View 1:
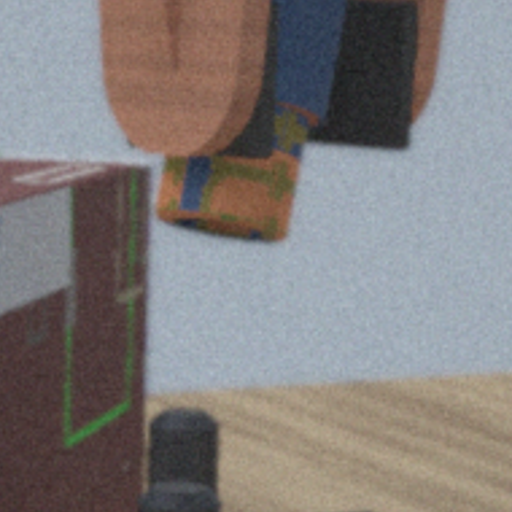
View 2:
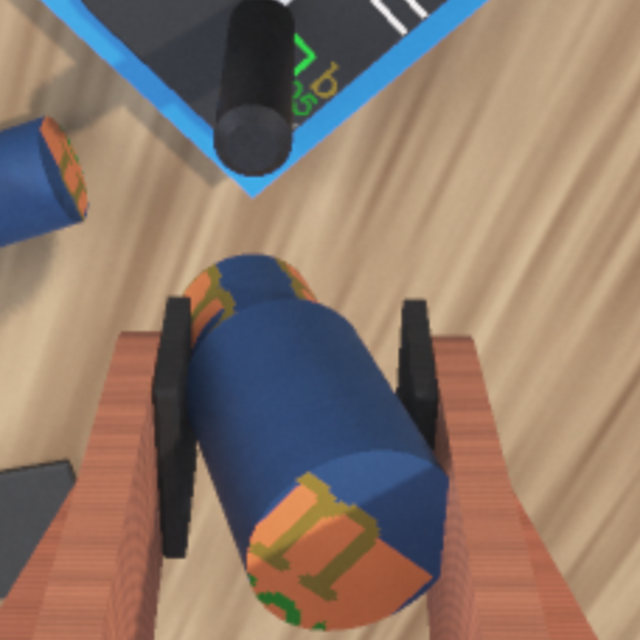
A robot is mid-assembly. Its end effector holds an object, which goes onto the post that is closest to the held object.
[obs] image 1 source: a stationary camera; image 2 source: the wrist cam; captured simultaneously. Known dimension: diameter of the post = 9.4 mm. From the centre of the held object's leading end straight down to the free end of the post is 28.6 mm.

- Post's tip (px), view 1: (179, 487)
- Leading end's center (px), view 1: (220, 228)
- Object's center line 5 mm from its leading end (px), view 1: (228, 181)
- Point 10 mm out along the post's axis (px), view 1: (182, 397)
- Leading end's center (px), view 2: (243, 316)
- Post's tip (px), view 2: (252, 147)
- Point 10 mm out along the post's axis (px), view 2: (249, 188)
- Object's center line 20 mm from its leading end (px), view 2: (298, 426)
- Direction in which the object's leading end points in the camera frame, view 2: [-0.27, -0.51, 0.82]
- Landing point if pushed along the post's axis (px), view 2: (253, 183)
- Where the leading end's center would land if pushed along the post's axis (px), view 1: (210, 494)
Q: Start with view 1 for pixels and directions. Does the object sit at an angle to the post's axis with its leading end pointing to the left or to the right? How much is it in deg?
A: 9 degrees left
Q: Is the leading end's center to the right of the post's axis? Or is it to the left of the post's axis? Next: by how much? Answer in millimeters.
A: 3.4 mm right
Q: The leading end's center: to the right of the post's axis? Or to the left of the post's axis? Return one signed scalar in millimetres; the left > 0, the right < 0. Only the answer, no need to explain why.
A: -3.4
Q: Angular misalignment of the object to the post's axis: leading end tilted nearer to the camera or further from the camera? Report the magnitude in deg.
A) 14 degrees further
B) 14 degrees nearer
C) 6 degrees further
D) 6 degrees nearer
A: B
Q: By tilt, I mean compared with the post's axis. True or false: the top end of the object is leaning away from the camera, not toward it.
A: True
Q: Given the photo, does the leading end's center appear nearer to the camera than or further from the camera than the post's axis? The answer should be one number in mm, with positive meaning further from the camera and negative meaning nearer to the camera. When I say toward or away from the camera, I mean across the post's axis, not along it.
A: -3.1
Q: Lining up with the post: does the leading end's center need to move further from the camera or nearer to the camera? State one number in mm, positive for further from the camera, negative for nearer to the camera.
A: +3.1
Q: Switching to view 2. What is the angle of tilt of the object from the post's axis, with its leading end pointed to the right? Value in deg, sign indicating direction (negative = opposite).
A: -16
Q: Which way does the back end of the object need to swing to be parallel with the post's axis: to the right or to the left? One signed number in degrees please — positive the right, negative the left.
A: -16
